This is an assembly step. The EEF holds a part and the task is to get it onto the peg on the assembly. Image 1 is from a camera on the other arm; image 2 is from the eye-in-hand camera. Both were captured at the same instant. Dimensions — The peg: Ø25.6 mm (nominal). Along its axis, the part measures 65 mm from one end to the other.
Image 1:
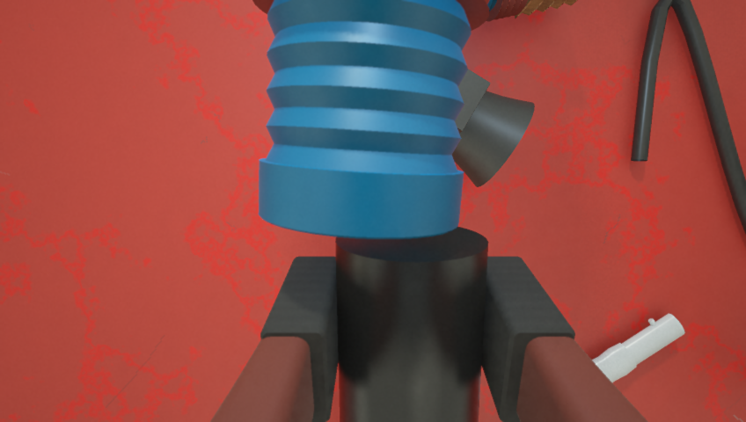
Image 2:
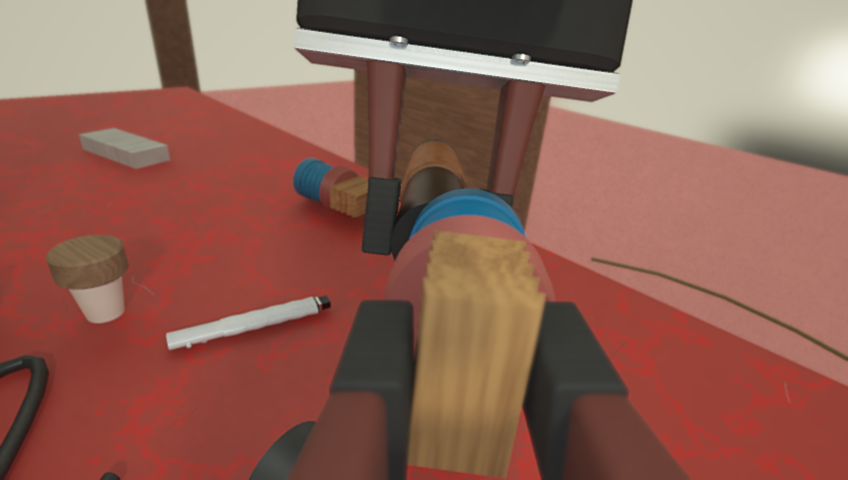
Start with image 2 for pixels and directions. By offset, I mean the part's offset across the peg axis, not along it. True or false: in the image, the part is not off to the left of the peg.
True

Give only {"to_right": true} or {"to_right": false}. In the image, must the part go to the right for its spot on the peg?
{"to_right": false}

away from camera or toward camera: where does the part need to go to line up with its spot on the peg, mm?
away from camera, 1 mm

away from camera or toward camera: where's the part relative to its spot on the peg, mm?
toward camera, 1 mm

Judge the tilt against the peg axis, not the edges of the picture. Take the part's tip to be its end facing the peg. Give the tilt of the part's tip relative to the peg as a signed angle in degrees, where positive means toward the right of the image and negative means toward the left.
+3.9°

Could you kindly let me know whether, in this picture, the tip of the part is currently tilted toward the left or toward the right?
The tip is tilted toward the right.
